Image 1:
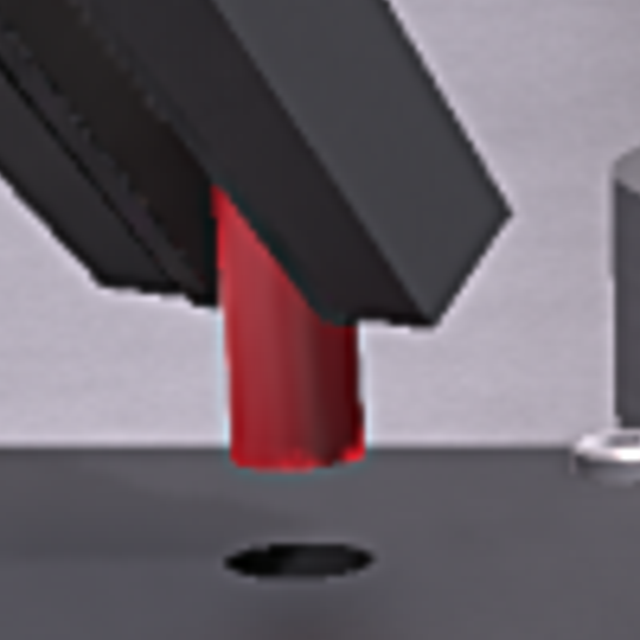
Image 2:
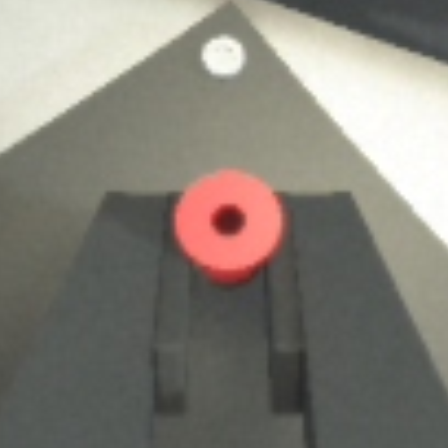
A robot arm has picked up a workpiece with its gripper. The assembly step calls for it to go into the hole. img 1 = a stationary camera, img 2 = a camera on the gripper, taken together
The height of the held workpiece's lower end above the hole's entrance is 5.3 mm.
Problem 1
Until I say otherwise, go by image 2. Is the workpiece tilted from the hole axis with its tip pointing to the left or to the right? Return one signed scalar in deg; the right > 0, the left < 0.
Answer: +2

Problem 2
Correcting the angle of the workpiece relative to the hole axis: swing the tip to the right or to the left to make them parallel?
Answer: left

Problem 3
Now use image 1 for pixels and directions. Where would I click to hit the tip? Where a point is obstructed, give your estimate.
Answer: (298, 456)

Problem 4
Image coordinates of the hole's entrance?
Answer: (299, 561)

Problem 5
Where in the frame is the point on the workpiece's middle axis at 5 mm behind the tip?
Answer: (292, 356)

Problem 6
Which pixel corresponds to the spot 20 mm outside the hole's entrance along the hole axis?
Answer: (287, 163)

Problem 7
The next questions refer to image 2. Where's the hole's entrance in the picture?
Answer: (226, 258)

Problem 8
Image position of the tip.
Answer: (228, 250)

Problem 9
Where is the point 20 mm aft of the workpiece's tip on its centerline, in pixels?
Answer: (228, 224)

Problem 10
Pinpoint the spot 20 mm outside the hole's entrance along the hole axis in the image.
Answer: (235, 234)

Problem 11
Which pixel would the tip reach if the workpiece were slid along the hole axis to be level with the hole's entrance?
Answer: (226, 256)

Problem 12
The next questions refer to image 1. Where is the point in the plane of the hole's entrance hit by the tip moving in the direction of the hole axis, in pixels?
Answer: (302, 560)
